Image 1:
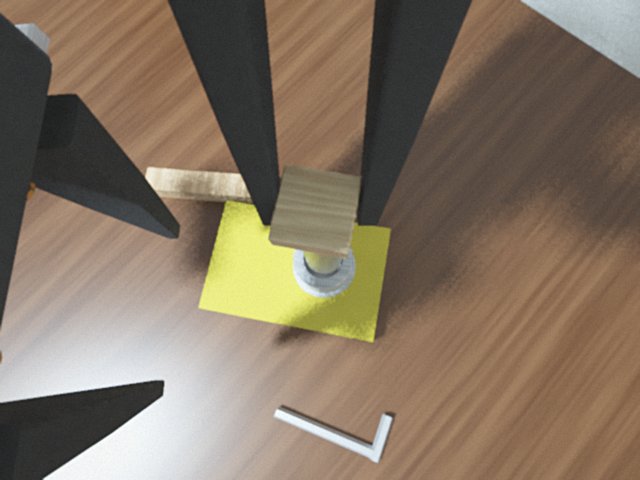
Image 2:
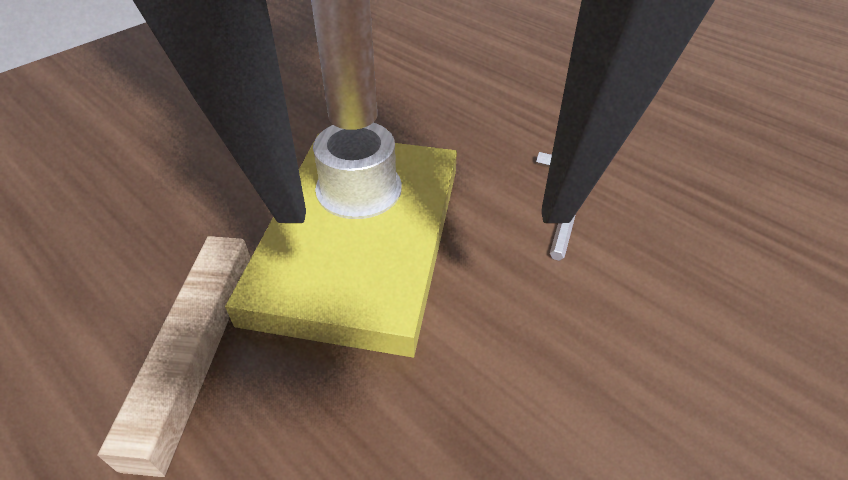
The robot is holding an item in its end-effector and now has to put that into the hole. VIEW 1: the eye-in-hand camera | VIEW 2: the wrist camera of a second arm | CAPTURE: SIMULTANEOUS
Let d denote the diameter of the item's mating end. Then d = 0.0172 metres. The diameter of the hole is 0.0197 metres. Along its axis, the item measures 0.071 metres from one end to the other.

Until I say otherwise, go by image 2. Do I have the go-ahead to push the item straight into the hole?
Yes. It's lined up and straight, so guide it straight in.
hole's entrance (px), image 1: [323, 258]
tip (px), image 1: [324, 255]
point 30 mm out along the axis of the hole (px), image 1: [320, 245]
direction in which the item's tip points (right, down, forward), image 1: [0.05, 0.23, 0.97]
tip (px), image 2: [353, 115]
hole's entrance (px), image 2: [354, 143]
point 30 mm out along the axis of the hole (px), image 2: [345, 67]
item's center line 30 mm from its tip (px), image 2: [344, 32]
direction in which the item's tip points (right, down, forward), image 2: [-0.01, 0.67, 0.74]
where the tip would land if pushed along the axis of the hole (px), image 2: [355, 141]
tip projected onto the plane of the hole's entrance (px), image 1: [324, 259]
